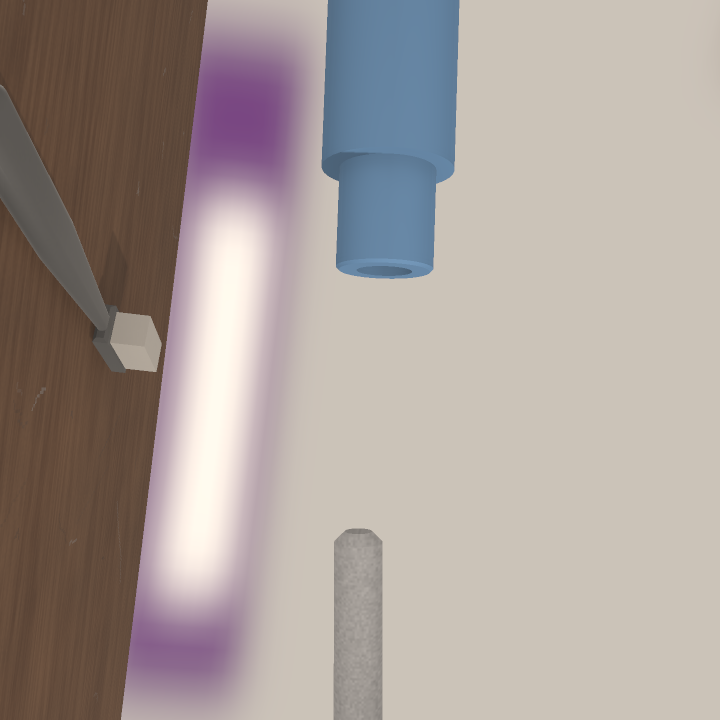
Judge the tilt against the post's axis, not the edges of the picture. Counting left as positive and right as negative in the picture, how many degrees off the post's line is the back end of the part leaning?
-2°
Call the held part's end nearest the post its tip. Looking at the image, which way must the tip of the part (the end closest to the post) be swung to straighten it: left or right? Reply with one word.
right
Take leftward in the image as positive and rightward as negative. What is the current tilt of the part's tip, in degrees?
2°
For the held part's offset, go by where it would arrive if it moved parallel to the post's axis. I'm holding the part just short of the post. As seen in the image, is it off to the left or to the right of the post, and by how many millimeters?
To the right, 2.6 mm
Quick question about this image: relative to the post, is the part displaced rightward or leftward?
It's displaced rightward.
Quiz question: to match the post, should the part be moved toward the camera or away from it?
Away from it
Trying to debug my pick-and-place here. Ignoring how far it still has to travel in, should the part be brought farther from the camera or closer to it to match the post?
Farther
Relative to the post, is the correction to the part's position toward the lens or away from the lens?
Away from the lens
